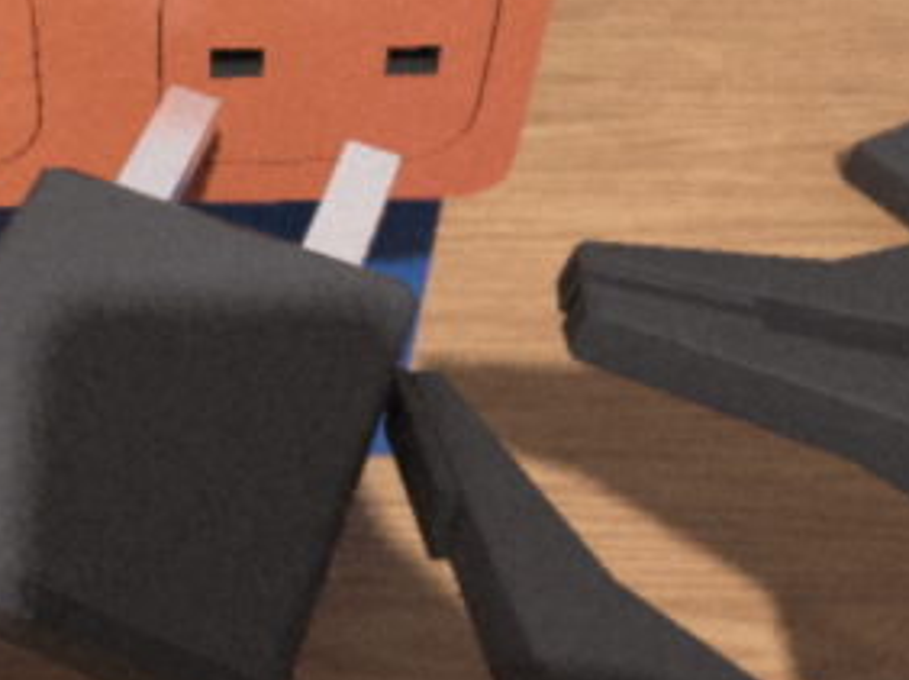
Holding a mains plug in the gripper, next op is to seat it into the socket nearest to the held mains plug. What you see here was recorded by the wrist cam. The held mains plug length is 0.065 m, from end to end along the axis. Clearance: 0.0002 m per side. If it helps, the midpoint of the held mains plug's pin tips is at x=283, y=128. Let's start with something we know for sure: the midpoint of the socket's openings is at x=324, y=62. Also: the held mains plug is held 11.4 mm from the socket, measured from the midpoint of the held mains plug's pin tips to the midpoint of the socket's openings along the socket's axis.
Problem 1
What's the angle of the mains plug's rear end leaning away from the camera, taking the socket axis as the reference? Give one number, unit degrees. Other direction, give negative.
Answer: 4.3
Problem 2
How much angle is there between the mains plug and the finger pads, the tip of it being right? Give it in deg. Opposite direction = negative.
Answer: 23.6
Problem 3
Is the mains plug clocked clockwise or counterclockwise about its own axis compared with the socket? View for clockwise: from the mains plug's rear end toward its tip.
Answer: clockwise
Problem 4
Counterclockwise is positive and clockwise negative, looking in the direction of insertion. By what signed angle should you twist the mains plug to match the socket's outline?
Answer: +2.2°
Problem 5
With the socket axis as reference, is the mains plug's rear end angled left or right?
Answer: left
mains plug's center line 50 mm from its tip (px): x=109, y=495
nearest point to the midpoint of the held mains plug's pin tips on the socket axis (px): x=337, y=118
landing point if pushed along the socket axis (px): x=273, y=71
